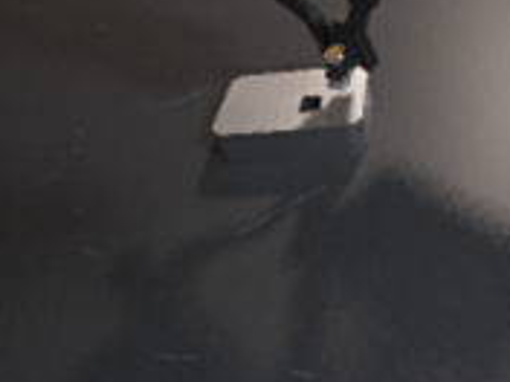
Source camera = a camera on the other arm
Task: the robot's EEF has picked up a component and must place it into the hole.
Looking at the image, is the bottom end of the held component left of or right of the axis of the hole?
right

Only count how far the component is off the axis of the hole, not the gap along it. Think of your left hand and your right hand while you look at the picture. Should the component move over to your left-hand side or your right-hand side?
It should move over to the left-hand side.

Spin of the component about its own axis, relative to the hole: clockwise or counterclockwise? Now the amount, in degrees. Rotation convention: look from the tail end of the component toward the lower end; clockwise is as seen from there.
Can't tell exactly from this view: probably between 33° clockwise and 11° counterclockwise. I'd look again from closer, or from another side.

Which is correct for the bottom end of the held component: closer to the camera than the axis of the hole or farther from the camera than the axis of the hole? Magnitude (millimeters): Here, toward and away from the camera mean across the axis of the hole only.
Unclear from this view: somewhere between 4.0 mm closer and 6.0 mm farther. I'd look again from closer, or from another side.
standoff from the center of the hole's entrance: 4.8 mm
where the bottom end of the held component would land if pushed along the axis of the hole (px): (340, 96)
